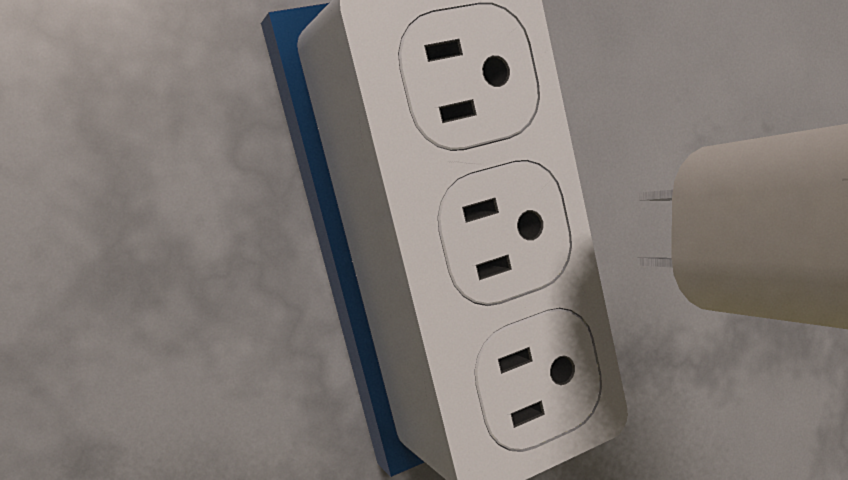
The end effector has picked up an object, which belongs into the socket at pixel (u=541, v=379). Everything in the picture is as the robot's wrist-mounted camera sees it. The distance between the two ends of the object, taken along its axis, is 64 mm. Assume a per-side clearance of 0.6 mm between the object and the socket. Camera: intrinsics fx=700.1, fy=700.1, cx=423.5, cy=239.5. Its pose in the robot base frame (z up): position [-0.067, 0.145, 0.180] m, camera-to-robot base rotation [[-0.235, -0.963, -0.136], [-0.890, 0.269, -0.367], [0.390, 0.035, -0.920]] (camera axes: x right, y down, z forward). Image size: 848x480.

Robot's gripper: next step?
Tilt the object's back end 2° away from the camera, pivoting on its tip. Twist it 16° counterclockwise, as seen from its back end. Shift the object 36.3 mm down in the image and 8.1 mm towards the camera. Then guide it straight in.

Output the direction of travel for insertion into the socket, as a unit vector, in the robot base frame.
[0.00, 0.00, -1.00]

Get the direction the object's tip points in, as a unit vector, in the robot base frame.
[-0.04, -0.03, -1.00]

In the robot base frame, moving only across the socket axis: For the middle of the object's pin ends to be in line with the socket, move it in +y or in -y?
+y
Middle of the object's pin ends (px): [670, 229]
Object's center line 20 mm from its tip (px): [749, 228]
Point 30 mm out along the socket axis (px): [629, 414]
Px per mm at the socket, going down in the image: 4.5
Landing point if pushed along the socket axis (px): [599, 227]
